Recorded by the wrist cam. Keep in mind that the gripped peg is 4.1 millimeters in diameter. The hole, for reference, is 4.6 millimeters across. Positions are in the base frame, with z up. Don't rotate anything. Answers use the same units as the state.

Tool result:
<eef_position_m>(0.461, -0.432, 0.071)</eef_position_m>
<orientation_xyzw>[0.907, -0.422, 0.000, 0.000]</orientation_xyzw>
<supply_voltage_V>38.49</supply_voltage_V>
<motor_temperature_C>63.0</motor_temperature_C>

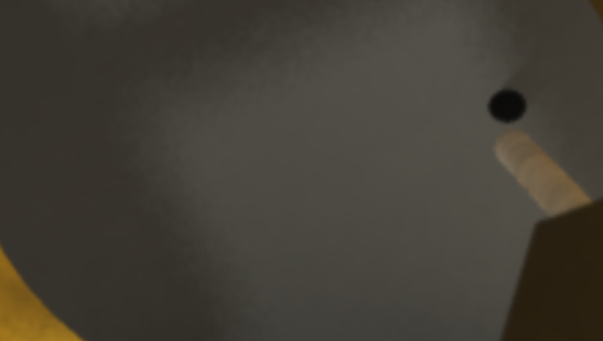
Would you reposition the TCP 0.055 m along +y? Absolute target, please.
(0.461, -0.377, 0.071)
